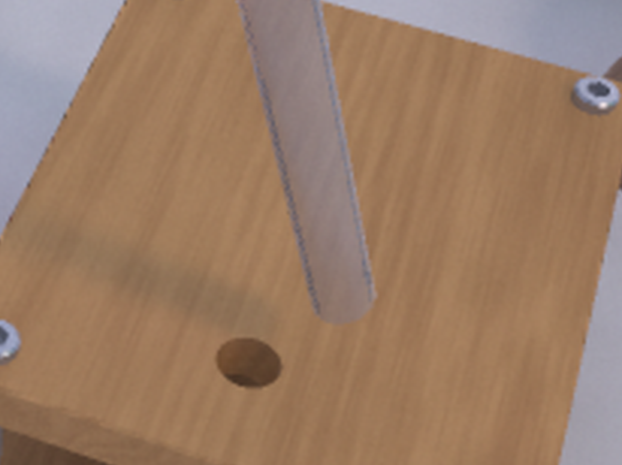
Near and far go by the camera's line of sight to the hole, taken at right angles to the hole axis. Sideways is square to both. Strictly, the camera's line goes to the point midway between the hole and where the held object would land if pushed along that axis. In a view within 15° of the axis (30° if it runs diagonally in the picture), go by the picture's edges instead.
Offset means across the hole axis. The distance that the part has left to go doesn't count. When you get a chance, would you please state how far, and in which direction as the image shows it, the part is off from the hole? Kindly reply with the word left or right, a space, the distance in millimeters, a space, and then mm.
right 7.2 mm
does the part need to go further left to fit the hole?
yes
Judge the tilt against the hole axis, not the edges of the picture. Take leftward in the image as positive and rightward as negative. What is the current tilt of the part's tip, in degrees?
-20.5°
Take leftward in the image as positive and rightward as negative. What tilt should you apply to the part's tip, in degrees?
20.5°
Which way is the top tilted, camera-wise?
Toward the camera.
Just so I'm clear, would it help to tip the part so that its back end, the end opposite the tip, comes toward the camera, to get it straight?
No
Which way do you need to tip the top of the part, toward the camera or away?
away
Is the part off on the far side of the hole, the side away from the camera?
Yes
